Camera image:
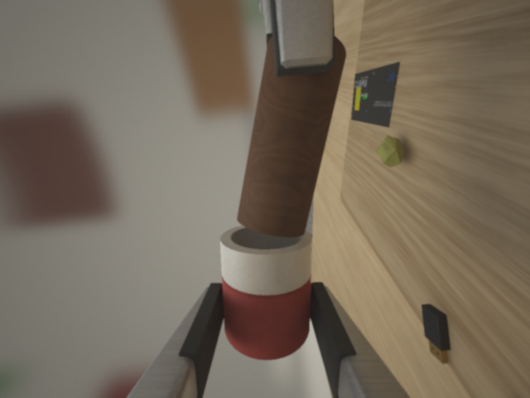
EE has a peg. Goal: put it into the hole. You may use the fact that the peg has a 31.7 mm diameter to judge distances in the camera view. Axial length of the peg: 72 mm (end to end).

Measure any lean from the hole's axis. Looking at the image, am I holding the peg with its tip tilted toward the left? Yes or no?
Yes
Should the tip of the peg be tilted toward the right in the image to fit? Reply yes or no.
yes
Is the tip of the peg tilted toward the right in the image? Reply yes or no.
no
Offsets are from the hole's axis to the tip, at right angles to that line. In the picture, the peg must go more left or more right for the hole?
More left
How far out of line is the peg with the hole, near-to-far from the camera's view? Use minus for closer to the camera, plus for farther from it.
+2 mm
